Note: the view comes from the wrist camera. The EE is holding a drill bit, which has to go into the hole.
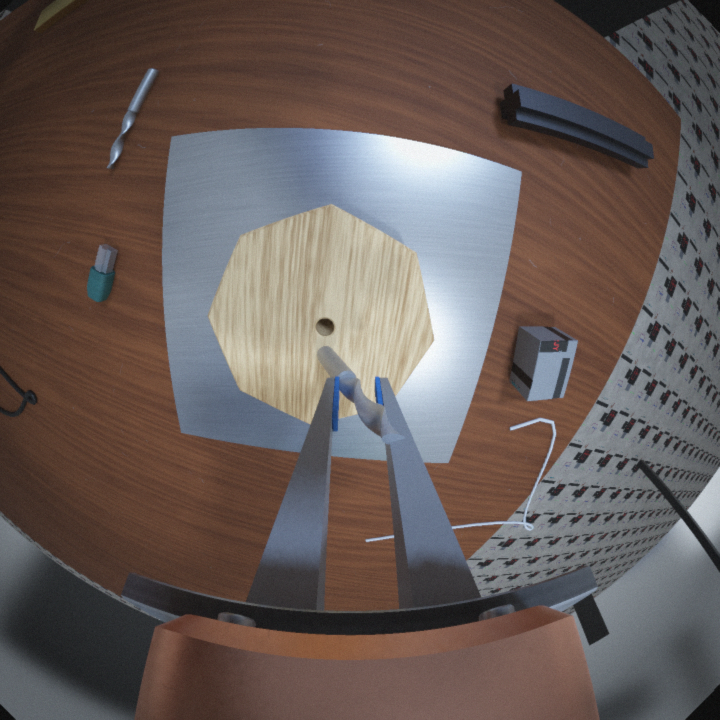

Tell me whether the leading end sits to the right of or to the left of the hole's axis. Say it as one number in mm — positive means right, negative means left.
2.6
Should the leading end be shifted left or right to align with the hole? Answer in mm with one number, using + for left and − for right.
2.6
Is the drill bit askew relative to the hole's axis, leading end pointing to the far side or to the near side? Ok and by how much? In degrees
7 deg to the far side
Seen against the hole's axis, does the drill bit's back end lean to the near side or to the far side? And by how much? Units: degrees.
7 deg to the near side
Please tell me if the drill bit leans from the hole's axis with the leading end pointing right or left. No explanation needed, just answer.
Left
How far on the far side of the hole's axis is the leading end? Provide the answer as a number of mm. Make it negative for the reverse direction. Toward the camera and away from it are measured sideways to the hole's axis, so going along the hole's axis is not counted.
11.1
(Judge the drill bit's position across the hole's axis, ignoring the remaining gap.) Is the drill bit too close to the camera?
No.
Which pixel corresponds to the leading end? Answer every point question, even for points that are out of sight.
(324, 353)
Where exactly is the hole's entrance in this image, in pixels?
(324, 327)
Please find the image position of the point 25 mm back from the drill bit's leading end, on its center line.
(342, 375)
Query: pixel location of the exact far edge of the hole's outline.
(322, 336)
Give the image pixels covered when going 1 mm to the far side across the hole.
2.2
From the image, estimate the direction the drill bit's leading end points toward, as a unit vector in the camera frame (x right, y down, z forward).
[-0.34, -0.34, 0.88]
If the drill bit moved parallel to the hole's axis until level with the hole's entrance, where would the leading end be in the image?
(325, 351)
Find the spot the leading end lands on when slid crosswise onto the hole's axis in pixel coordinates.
(324, 329)
